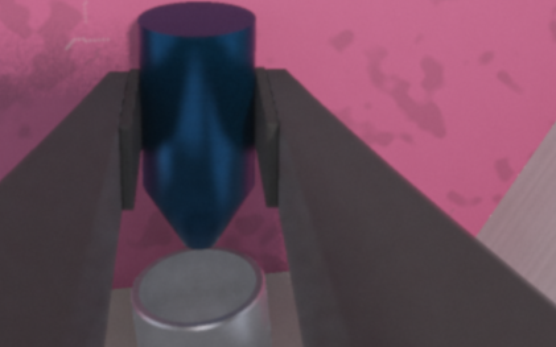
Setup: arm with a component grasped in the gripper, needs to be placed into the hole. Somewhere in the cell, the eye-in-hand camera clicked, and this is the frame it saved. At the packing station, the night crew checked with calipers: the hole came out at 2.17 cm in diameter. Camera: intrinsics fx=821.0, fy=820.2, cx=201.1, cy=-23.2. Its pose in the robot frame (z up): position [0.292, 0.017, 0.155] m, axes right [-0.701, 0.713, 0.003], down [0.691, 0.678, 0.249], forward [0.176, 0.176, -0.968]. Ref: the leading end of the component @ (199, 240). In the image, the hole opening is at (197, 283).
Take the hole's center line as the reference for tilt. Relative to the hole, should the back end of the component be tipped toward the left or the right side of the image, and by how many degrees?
Toward the left side, 6 degrees
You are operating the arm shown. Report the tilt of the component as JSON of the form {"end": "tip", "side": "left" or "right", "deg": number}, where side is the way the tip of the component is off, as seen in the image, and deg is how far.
{"end": "tip", "side": "left", "deg": 6}
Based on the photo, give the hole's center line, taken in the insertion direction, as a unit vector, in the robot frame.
[0.63, 0.78, 0.00]
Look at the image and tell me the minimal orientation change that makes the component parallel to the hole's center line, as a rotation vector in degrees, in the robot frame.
[0, 0, 6]
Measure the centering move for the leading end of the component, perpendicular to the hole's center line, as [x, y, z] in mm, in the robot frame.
[0.6, -0.5, 9.0]
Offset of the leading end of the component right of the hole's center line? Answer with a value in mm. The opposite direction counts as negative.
1
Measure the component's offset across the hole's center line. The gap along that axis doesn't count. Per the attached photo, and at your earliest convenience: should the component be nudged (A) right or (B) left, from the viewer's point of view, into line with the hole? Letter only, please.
B
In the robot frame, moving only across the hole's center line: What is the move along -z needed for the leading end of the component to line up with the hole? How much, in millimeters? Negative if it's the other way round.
-9
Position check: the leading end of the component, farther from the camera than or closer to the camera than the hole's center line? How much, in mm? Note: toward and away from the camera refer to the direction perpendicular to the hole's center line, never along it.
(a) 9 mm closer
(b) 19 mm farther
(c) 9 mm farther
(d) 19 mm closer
c
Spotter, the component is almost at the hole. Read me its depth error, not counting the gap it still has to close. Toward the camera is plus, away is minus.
-9 mm
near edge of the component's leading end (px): (201, 249)
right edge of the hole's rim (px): (255, 274)
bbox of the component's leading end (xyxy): [182, 230, 217, 249]
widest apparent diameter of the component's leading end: 35 px
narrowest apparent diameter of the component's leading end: 19 px
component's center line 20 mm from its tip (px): (198, 145)
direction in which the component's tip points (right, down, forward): [0.01, 0.97, 0.25]
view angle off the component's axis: 58°
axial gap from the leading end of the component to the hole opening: 3 mm
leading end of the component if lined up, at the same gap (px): (195, 268)
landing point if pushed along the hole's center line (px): (201, 254)
